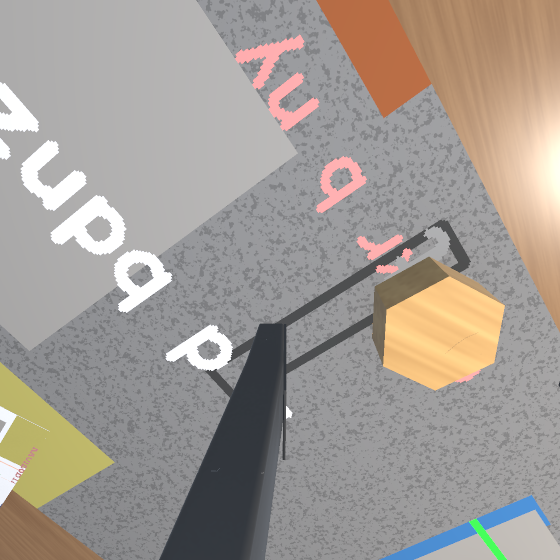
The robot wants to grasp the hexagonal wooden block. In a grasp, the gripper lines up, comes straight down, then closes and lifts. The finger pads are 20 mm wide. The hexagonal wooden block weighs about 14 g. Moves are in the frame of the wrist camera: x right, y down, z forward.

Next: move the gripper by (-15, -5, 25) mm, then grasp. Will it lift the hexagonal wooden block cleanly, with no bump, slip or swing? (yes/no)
no
